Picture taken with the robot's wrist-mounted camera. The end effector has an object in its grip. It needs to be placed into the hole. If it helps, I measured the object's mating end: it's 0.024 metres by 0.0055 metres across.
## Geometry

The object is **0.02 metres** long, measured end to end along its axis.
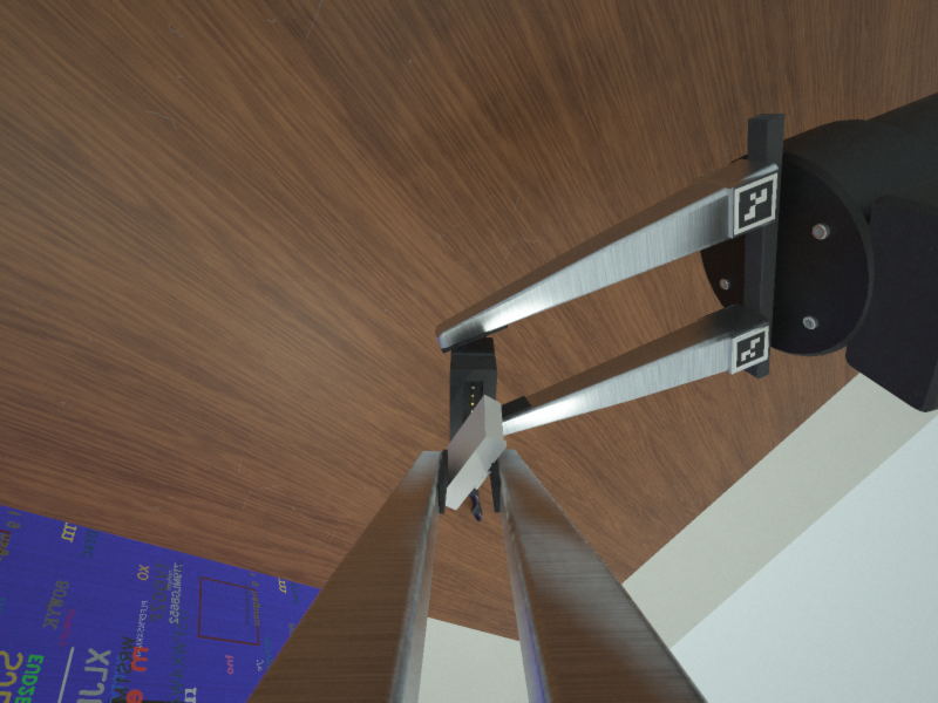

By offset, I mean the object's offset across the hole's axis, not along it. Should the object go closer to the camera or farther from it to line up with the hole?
Farther
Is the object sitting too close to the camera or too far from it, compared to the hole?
Too close
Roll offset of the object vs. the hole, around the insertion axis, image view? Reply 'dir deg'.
cw 28.7
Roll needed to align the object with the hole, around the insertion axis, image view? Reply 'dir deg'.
ccw 28.7
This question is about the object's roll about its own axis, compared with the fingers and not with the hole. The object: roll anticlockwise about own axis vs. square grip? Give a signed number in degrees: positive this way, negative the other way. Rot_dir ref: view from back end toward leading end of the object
-31.0
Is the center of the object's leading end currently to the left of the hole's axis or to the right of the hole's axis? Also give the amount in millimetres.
left, 0.4 mm
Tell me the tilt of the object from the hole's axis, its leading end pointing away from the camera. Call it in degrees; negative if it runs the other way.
0.0
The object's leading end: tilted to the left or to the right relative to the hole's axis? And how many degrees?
right, 1.4°
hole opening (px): (472, 414)
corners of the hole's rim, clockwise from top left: (463, 381), (483, 381), (480, 444), (462, 444)
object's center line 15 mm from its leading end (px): (470, 462)
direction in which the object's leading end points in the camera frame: [0.02, -0.47, 0.88]
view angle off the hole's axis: 35.6°
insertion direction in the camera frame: [-0.01, -0.47, 0.89]
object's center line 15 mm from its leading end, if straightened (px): (471, 462)
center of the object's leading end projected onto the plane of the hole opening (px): (470, 407)
